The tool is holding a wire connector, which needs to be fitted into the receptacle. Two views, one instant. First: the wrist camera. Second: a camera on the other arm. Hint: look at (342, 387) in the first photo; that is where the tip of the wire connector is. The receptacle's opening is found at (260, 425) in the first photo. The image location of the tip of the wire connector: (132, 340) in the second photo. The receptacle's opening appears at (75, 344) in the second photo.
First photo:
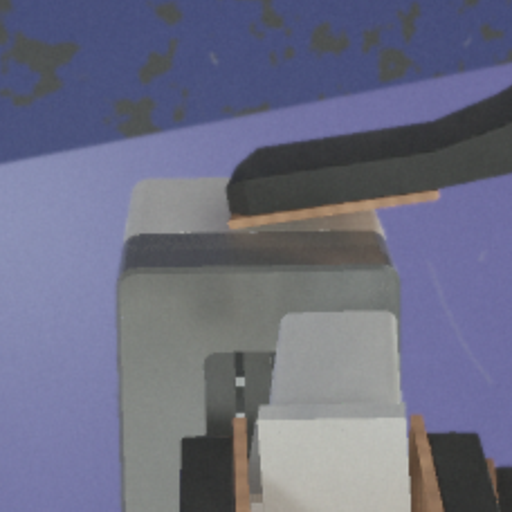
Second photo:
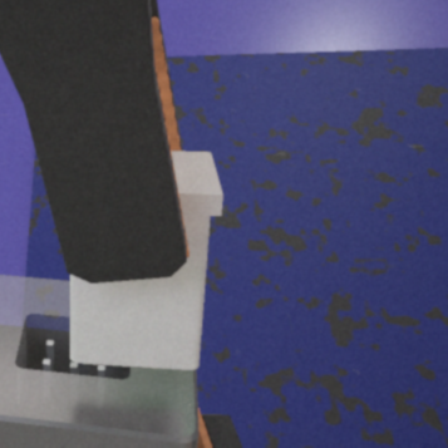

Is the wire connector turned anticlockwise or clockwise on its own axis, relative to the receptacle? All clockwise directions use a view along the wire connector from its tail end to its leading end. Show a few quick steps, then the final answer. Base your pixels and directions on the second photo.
Across its leading end, its midline runs from (71, 337) to (195, 344)
Matched to the receptacle, that would run from (71, 335) to (195, 346)
So it's rolled about 3° anticlockwise
Answer: anticlockwise

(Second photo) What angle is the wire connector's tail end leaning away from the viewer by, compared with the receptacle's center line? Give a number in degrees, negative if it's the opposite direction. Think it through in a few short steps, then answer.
Leading end at (132, 340)
10 mm back along its center line: (136, 252)
If it were straight, that would be at (137, 258)
The difference has a component of 7.0 px away from the viewer
At about 6.51 px/mm, that's 7.0 / 6.51 = 1.1 mm
Its tail end leans asin(1.1 / 10) = 6° that way, so its leading end points toward the viewer
Answer: 6

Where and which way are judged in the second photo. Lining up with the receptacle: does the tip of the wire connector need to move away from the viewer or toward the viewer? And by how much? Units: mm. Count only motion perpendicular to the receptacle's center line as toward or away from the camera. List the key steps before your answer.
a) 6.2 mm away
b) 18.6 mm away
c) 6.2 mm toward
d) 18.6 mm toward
The second photo: leading end at (132, 340), receptacle at (75, 344)
The first photo: leading end at (342, 387), receptacle at (260, 425)
Let g be the gap along the axis, d the offset away from the second photo's camera, and s the offset to the right in the second photo
s ≈ 5.9 mm
In the second photo it looks 0.6 mm out along the axis: 0.73 g + 0.68 d - 0.03 s = 0.6
In the first photo it looks 6.3 mm across the axis (right is positive): -1.0 d + 0.01 s = 6.3
Solving: g = 6.9 mm, d = -6.2 mm
Answer: a

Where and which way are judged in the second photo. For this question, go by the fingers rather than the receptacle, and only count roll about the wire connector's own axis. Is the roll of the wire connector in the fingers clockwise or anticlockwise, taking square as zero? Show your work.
Across its leading end, its midline runs from (71, 337) to (195, 344)
Square in the fingers, that would run from (71, 335) to (195, 346)
So it's rolled about 3° anticlockwise
Answer: anticlockwise
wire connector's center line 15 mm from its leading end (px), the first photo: (339, 493)
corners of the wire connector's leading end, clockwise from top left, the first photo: (279, 311), (395, 308), (404, 463), (290, 465)
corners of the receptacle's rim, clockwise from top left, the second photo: (26, 312), (133, 323), (130, 380), (13, 367)
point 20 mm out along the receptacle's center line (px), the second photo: (76, 190)
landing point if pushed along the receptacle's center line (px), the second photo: (130, 391)
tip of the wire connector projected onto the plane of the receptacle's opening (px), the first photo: (334, 349)

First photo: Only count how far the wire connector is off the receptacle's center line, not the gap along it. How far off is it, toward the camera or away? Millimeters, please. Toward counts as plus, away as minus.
+5.4 mm

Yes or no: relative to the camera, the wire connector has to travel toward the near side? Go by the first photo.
No

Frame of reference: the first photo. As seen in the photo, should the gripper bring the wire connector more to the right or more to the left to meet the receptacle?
It should bring it more to the left.

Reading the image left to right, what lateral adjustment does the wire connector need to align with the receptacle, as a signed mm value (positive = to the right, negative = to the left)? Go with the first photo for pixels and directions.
-6.6 mm
